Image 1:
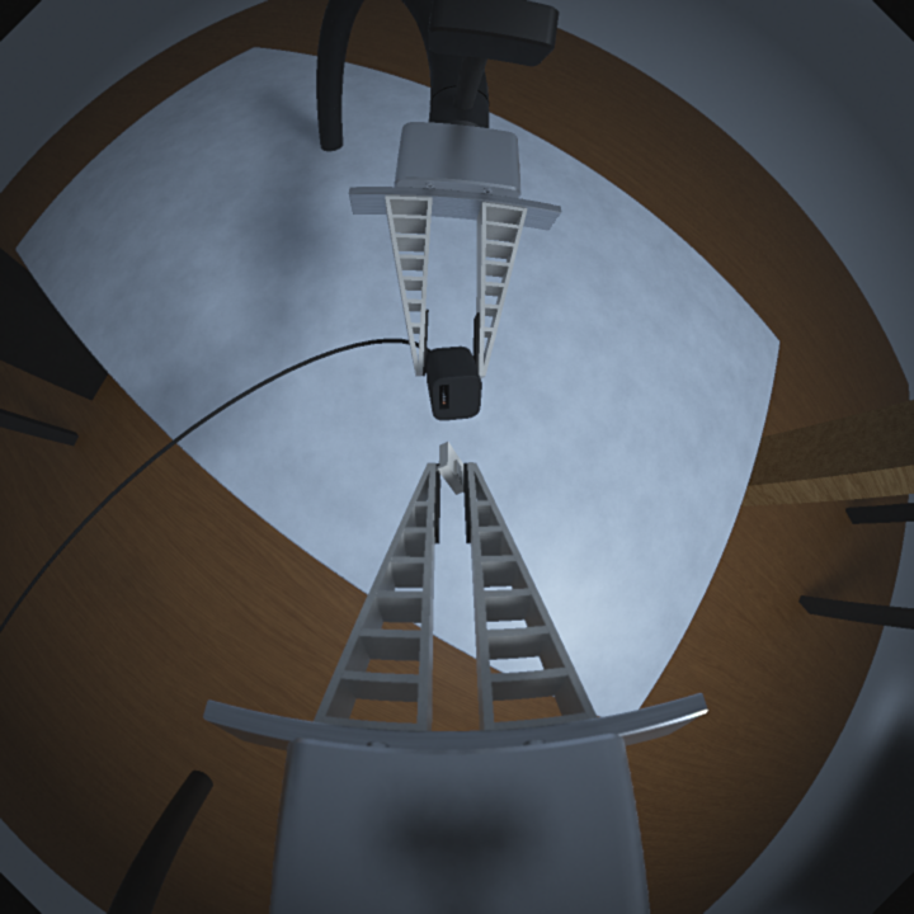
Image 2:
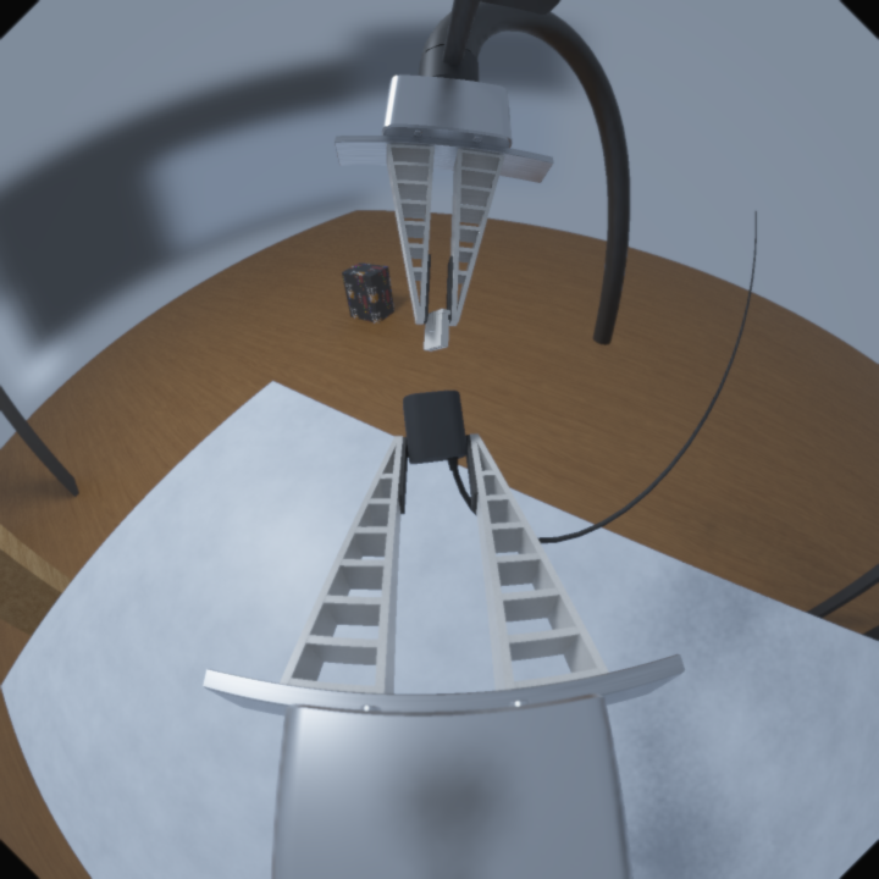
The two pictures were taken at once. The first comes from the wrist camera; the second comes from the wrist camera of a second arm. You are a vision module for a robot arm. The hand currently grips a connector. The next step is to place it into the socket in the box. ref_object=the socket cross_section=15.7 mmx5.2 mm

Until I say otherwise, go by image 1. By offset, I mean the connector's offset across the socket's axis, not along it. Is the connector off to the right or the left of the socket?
It's off to the left.
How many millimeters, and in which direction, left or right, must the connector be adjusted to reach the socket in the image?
2 mm, right
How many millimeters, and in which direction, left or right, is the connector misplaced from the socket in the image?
2 mm, left
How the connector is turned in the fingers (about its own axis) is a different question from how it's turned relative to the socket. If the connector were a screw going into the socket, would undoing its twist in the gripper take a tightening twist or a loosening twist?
It would take a tightening twist of 28.2 degrees.
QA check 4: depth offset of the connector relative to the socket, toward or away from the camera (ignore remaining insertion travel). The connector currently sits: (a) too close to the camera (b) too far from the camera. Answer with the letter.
b
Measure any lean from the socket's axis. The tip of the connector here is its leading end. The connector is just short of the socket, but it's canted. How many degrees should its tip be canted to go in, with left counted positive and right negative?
+6.6°
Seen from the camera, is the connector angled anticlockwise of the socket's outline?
Yes
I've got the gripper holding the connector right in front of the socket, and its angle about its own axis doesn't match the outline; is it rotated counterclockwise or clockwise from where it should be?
It's rotated 28.2° counterclockwise from where it should be.
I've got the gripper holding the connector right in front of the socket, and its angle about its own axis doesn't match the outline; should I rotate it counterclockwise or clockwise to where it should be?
Rotate it 28.2° clockwise.
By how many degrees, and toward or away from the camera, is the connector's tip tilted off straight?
12.4 degrees, away from the camera.
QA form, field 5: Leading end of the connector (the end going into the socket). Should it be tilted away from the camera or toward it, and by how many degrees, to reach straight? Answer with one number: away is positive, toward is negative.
-12.4°
